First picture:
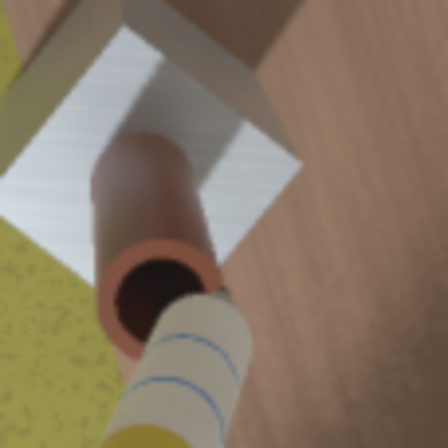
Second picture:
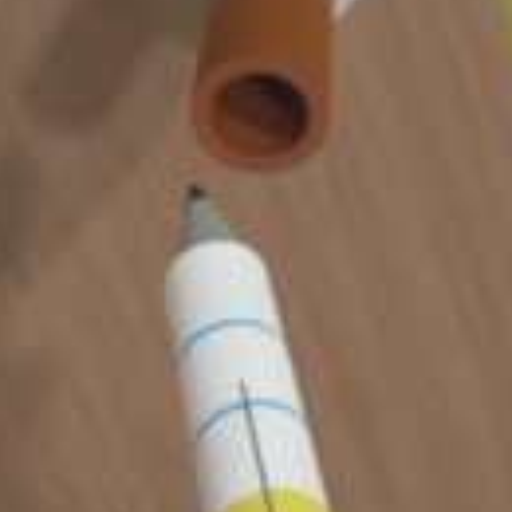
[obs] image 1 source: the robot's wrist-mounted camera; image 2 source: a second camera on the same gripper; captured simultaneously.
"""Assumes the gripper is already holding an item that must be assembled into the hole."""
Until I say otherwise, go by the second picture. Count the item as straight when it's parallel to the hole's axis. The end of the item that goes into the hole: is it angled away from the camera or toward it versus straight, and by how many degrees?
Away from the camera, 2°
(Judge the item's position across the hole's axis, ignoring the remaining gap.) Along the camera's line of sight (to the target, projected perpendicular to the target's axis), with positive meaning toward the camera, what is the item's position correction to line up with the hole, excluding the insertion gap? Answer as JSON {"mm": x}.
{"mm": 3.8}
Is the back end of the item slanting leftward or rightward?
It slants rightward.
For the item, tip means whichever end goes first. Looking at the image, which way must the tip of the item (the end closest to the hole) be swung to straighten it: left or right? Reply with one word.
right
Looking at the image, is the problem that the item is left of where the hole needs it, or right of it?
It's left of it.
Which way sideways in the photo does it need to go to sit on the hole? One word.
right
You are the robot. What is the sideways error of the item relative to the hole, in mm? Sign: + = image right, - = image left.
-4.5 mm
